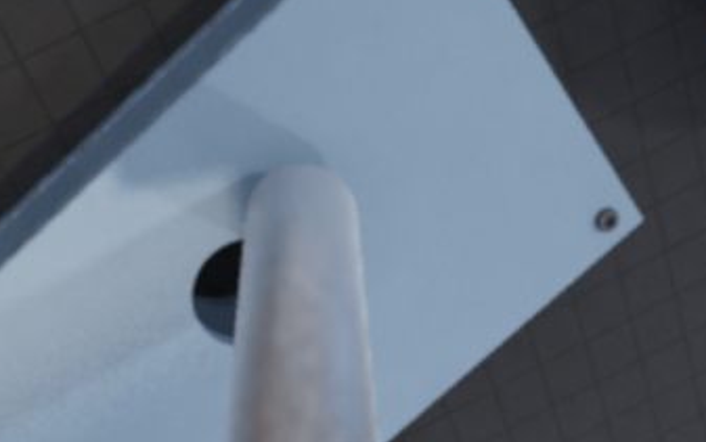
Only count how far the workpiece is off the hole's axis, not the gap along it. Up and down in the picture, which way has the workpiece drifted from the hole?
Up

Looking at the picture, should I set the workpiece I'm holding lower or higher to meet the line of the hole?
lower

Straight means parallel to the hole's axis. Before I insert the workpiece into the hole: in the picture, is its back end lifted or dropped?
Dropped

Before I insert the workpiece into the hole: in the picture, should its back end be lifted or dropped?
Lifted

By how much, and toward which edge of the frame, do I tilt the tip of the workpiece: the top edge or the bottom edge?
9° toward the bottom edge

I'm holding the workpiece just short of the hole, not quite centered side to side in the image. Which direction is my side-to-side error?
Rightward.

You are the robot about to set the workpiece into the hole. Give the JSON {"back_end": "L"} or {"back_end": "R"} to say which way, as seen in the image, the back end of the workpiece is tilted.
{"back_end": "L"}

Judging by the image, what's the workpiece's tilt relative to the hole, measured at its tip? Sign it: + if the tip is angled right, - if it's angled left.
16°
